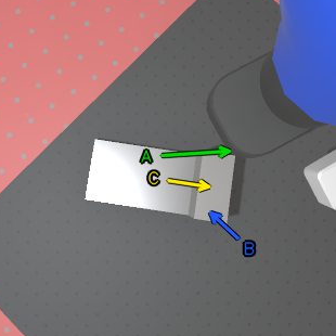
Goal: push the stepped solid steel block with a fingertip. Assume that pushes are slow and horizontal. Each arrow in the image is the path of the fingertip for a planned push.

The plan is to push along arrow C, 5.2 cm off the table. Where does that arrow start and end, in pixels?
From (168, 180) to (208, 186)

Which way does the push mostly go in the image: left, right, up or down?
right

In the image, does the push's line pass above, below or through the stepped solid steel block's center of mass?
Through it

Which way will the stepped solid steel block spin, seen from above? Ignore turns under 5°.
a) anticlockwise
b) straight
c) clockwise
b
